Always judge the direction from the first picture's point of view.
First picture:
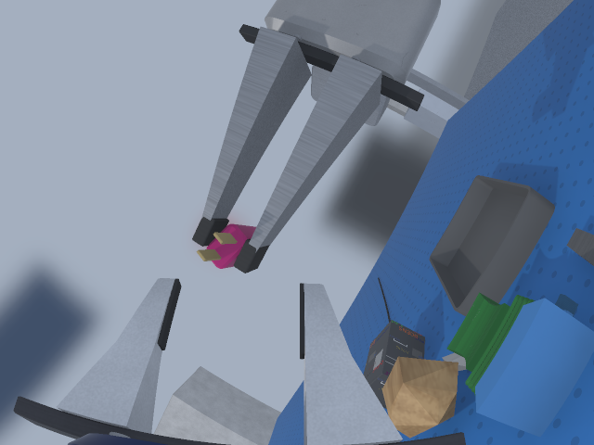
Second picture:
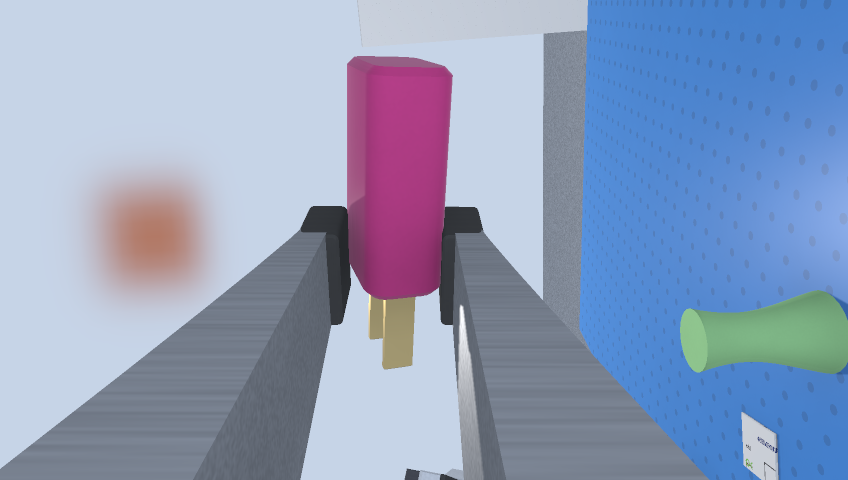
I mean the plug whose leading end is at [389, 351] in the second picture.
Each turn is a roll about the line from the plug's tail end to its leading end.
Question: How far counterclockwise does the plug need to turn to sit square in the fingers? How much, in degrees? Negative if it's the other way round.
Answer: 18
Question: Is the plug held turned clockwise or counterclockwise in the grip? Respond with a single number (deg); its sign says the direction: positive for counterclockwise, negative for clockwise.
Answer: -18
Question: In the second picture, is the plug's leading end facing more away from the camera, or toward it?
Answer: away
